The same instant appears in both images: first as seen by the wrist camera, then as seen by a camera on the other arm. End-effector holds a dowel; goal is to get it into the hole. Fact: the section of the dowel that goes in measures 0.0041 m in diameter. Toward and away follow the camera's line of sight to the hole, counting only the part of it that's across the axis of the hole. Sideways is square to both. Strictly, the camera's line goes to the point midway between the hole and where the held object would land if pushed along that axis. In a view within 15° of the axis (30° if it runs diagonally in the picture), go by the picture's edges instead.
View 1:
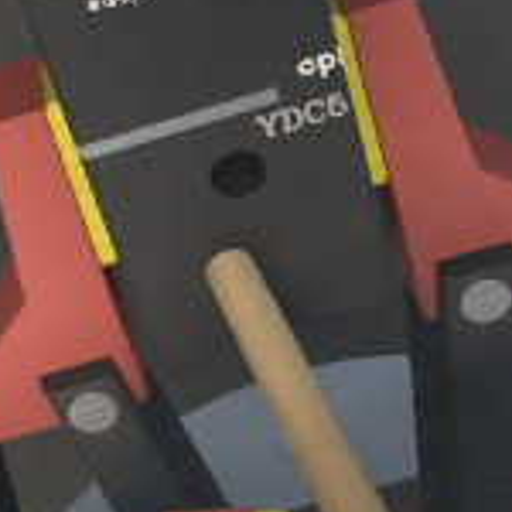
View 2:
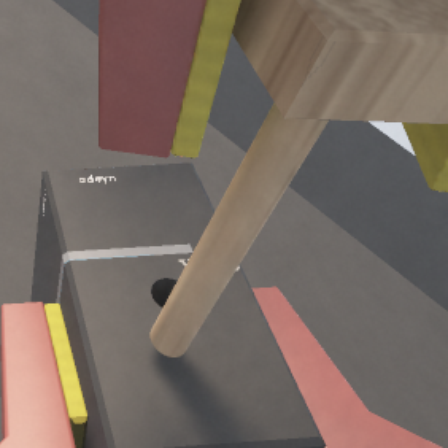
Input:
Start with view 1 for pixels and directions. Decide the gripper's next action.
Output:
Swing the dowel's tail end 7.0° left and 2.5° toward the camera, pivoting on its tip. Move the dowel 3 mm right and 7 mm toward the camera. Then push it straight in.
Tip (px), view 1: (228, 267)
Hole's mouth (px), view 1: (238, 174)
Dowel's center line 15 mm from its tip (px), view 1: (293, 394)
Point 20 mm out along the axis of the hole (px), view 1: (296, 343)
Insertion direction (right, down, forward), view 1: [-0.05, -0.52, 0.86]
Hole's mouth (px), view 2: (171, 294)
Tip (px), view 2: (167, 340)
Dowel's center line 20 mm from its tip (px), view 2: (232, 229)
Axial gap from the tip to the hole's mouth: 2 mm
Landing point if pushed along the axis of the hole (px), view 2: (164, 351)
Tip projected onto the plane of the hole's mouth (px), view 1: (223, 250)

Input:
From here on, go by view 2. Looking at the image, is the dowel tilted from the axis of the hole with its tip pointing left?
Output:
Yes

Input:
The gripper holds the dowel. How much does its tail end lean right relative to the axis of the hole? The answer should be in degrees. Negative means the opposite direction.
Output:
7.3
